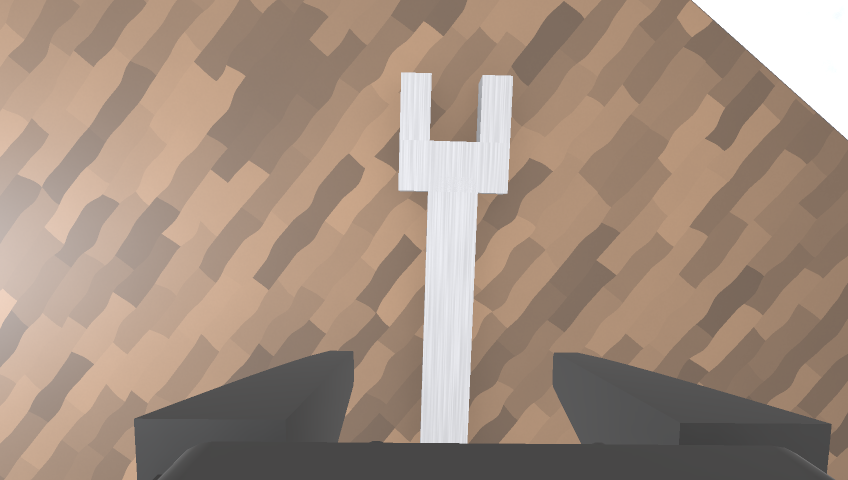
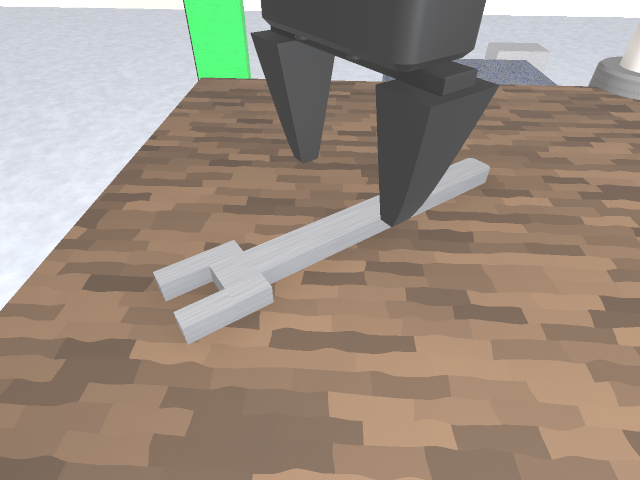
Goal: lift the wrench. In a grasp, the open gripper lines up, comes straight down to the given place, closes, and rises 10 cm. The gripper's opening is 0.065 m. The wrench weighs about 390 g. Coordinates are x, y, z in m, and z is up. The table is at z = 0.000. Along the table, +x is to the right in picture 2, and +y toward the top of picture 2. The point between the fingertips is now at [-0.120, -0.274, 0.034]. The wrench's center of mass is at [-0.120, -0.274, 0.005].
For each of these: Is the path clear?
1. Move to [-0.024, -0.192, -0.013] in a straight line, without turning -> No.
